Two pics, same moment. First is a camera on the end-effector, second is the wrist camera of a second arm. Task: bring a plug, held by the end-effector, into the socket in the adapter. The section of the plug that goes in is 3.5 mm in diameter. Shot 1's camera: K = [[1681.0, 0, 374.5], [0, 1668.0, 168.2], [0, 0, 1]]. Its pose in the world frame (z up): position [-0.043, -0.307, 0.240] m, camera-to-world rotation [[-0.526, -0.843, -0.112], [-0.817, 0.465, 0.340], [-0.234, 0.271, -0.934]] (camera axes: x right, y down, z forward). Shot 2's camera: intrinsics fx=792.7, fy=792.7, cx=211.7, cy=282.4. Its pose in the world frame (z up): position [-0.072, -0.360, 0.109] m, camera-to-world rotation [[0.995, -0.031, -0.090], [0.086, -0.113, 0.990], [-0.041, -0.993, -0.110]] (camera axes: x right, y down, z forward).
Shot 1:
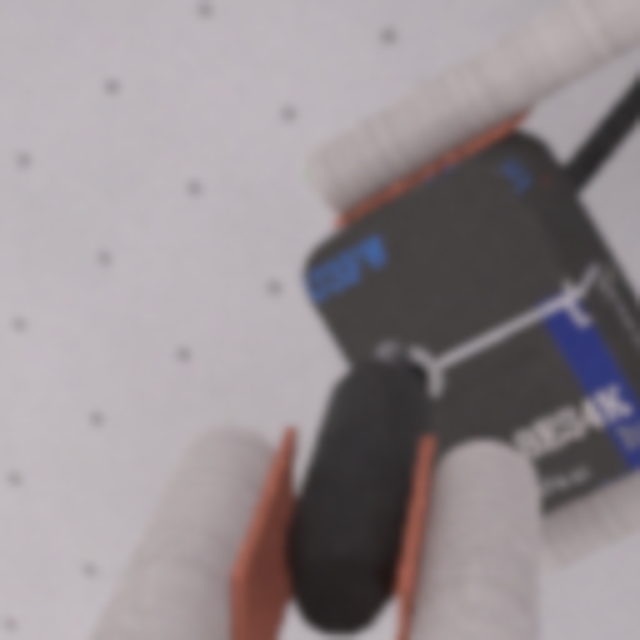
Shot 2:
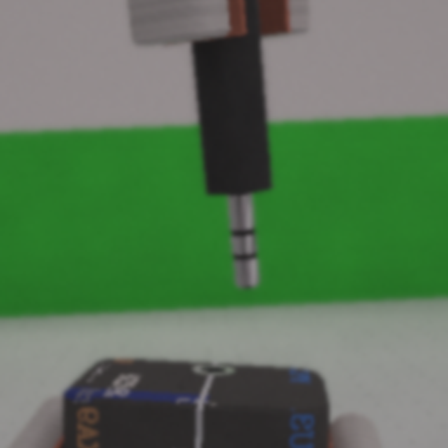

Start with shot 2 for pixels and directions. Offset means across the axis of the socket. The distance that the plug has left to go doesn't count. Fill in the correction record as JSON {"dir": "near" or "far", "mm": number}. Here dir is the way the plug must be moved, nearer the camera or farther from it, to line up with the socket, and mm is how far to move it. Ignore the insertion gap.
{"dir": "far", "mm": 5.7}
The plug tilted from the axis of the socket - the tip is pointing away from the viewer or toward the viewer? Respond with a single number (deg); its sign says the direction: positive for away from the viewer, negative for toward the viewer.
8
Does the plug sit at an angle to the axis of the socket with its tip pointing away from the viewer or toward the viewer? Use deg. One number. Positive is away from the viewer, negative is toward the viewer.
8
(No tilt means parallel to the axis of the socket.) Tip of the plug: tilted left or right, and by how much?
Right by 7°
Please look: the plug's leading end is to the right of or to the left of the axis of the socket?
right
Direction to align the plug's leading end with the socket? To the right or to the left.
left
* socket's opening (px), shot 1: (411, 377)
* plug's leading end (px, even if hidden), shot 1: (394, 356)
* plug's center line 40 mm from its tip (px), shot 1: (349, 549)
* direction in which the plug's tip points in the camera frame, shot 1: [0.09, -0.24, 0.97]
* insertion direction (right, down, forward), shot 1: [0.28, -0.20, 0.94]
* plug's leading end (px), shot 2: (247, 286)
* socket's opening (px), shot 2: (213, 369)
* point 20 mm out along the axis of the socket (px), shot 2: (218, 240)
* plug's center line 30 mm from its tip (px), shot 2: (228, 73)
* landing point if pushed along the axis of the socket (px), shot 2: (243, 379)
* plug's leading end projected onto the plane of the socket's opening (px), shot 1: (430, 314)
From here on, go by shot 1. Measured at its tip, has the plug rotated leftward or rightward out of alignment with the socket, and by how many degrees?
Leftward, 11°
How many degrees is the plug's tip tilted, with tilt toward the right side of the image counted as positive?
-11°
